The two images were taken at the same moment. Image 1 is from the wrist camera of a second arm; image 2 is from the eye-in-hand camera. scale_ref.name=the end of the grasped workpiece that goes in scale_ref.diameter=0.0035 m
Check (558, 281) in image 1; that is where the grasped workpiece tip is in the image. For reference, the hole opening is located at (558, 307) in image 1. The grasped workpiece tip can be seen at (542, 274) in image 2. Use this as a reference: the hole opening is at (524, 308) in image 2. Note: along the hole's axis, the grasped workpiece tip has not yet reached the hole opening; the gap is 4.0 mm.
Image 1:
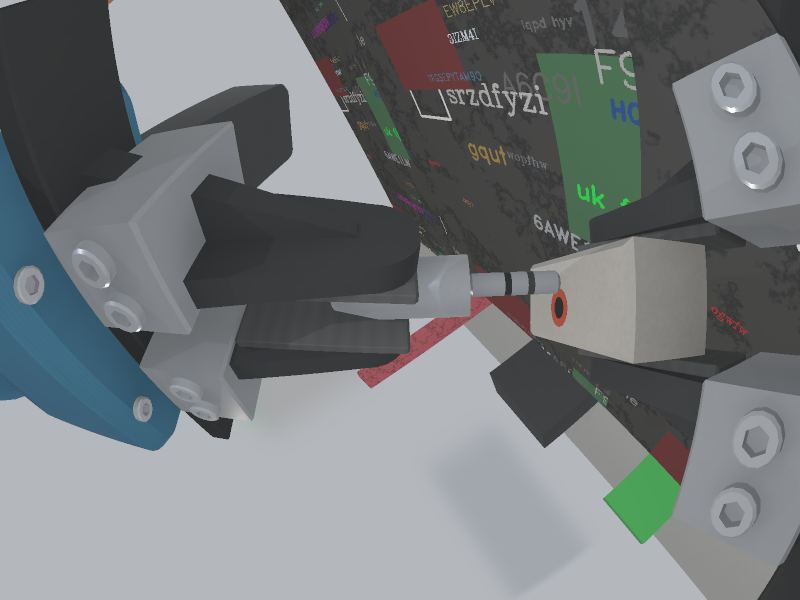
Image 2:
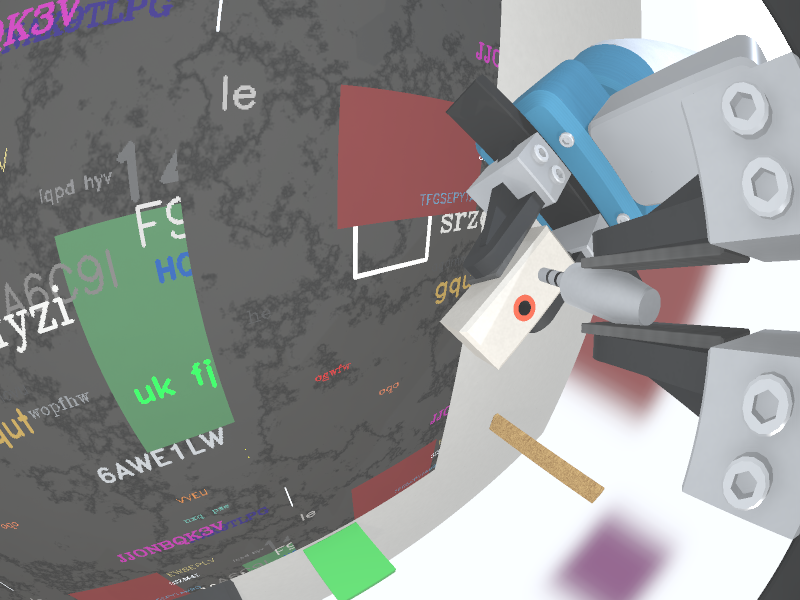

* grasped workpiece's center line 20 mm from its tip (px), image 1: (428, 287)
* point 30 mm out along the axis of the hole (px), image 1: (389, 308)
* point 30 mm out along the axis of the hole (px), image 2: (610, 328)
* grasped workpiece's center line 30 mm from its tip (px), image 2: (631, 301)
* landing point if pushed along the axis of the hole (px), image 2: (533, 273)
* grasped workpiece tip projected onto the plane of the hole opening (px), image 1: (580, 282)
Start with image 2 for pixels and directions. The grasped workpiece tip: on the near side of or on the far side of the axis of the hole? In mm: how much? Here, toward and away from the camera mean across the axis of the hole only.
far side, 1 mm
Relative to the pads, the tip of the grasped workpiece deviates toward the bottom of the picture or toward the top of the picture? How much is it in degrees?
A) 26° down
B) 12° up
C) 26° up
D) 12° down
B
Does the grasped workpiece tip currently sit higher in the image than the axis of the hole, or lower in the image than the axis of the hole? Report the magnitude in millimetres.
higher, 9 mm
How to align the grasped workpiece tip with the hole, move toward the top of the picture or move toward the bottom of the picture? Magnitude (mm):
down, 9 mm
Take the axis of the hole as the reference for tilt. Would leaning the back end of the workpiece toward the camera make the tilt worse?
Yes
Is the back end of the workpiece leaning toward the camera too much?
Yes
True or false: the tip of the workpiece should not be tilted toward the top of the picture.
True
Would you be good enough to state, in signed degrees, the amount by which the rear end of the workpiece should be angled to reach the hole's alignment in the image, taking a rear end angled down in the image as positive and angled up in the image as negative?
-7°
